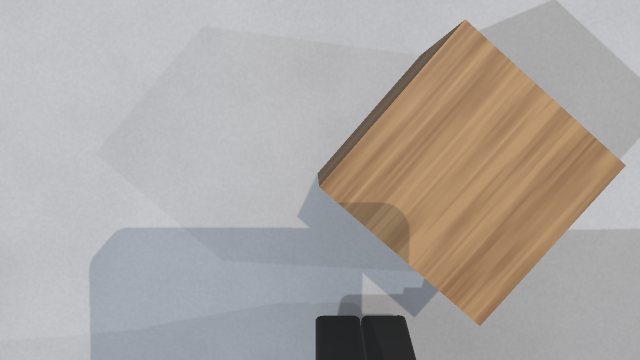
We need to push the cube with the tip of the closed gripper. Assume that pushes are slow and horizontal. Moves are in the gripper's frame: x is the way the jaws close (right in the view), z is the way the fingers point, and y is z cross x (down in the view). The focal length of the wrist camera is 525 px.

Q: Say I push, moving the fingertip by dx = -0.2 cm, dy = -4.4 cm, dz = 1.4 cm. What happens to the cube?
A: It slides, and turns clockwise by about 35° (seen from above).
